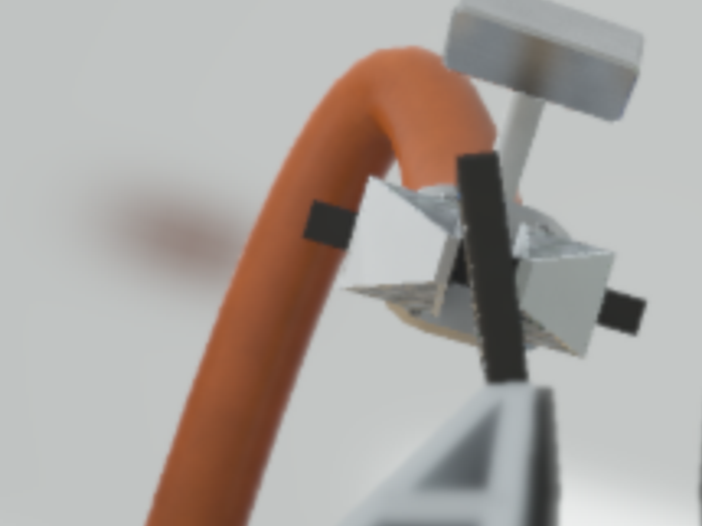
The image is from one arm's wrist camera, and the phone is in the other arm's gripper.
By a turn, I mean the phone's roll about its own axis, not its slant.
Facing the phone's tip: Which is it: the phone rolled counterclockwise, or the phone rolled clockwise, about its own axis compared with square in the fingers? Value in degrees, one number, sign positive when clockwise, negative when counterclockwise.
-24
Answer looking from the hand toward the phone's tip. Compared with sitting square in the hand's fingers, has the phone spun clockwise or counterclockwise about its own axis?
clockwise
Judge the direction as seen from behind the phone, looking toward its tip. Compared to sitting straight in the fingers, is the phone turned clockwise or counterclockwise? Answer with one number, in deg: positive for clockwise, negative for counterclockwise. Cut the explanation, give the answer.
24
